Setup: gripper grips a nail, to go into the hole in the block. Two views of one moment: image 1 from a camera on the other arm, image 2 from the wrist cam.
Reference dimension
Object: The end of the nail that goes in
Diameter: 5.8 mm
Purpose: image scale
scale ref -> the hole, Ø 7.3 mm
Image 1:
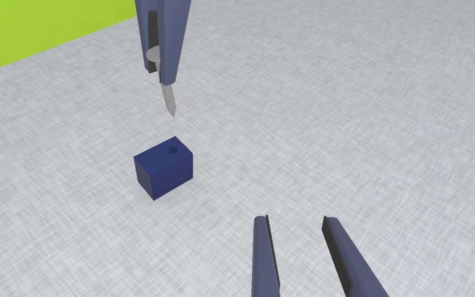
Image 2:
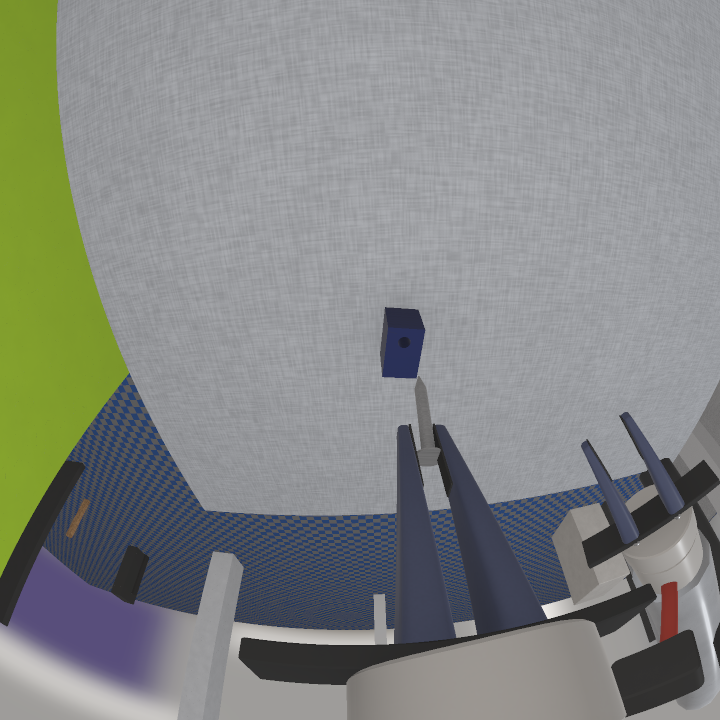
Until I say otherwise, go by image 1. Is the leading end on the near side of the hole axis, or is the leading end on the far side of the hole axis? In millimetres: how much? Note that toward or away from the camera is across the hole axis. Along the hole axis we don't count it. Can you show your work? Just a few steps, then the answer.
Image 1: leading end at (173, 117), hole at (172, 149)
Image 2: leading end at (418, 376), hole at (404, 342)
Let g be the gap along the axis, d the offset away from image 1's camera, and s the offset to the right in image 1
s ≈ 1.9 mm
In image 1 it looks 20.0 mm out along the axis: 0.69 g + 0.73 d = 20.0
In image 2 it looks 17.8 mm out along the axis: 0.51 g - 0.65 d - 0.56 s = 17.8
Solving: g = 32.6 mm, d = -3.4 mm
=> near side, 3.4 mm
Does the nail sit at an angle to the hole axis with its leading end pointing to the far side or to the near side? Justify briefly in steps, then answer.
Leading end at (173, 117)
30 mm back along its center line: (164, 79)
If it were straight, that would be at (171, 76)
The difference has a component of 1.7 px to the near side
At about 1.07 px/mm, that's 1.7 / 1.07 = 1.6 mm
Its rear end leans asin(1.6 / 30) = 3° that way, so its leading end points to the far side
=> far side
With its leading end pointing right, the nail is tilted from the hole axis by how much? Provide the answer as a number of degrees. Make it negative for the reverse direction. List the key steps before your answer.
Leading end at (173, 117)
30 mm back along its center line: (164, 79)
If it were straight, that would be at (171, 76)
The difference has a component of 6.8 px left
At about 1.82 px/mm, that's 6.8 / 1.82 = 3.7 mm
Its rear end leans asin(3.7 / 30) = 7° that way, so its leading end points right
=> 7
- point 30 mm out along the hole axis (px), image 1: (170, 116)
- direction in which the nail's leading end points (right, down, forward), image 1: [0.05, 0.64, 0.77]
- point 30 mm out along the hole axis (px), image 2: (410, 373)
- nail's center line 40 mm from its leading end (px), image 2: (427, 443)
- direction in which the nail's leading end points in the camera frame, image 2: [0.03, -0.65, 0.76]
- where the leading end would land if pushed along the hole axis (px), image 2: (410, 343)
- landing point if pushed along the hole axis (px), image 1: (175, 152)
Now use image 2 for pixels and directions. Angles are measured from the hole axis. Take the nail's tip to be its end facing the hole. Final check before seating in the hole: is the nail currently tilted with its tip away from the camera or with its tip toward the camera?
It is tilted with its tip 7° toward the camera.
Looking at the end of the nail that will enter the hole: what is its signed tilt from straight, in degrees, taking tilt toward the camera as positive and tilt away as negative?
7°
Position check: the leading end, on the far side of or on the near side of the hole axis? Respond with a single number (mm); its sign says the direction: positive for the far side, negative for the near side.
1.2
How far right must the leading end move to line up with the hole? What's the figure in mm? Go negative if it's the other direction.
-3.5
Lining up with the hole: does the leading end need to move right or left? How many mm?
left, 3.5 mm
